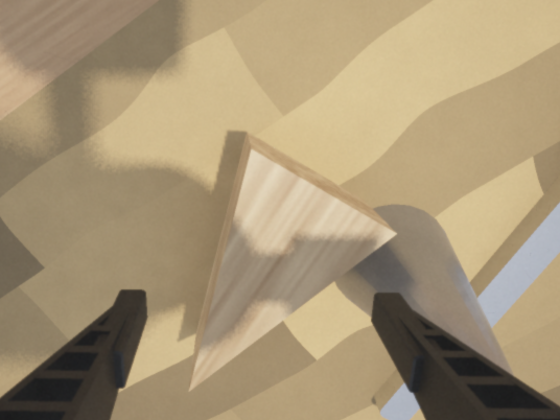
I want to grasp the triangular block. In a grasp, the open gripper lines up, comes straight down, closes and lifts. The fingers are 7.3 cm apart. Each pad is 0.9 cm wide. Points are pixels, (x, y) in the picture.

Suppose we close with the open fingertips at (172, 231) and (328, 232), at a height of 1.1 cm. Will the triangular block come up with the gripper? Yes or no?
No
